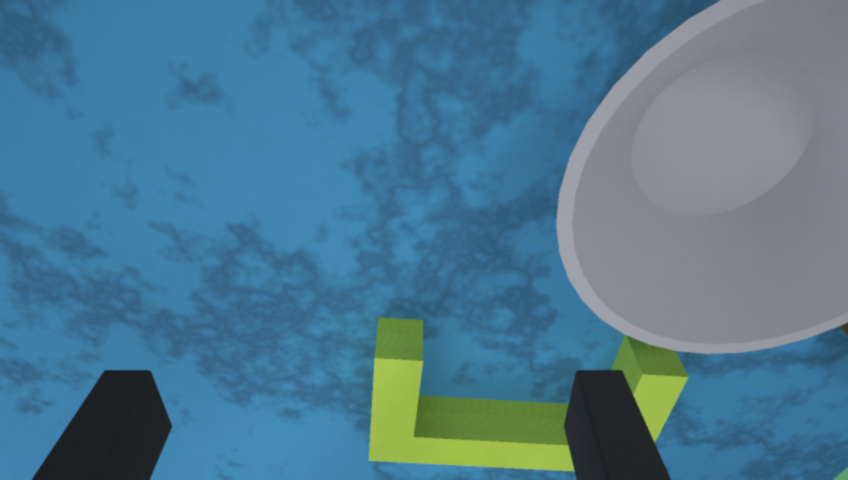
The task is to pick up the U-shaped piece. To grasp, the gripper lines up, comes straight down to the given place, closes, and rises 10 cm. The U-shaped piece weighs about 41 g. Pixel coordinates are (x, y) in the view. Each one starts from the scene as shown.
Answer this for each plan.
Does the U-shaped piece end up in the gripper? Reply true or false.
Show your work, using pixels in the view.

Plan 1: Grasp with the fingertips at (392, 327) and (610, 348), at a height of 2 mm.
Way in: a finger hits the U-shaped piece at (641, 372).
Answer: false

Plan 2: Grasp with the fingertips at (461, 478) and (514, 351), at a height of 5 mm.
Way in: clear.
The fingers overlap it by 13 mm from their tips.
Width at the pads: 15 mm
Once gripped, the pads press on it head-on.
Weight: about 41 g
Center of mass: (511, 413), 13 mm horizontally from the middle of where it's gripped
The pads can hold that.
Answer: true
